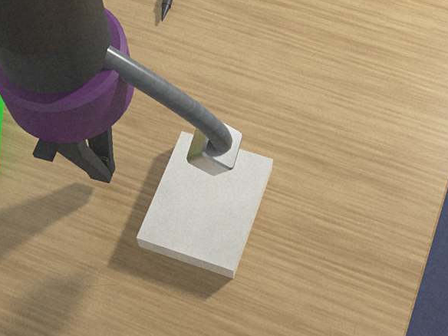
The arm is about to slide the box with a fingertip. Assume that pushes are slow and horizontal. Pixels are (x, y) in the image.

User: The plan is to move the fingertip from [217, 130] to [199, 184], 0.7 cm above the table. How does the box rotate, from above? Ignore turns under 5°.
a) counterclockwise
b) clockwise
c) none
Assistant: a

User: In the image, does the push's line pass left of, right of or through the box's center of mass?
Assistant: Left of it

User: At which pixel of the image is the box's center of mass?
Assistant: [206, 202]

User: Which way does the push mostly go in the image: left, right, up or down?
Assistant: down
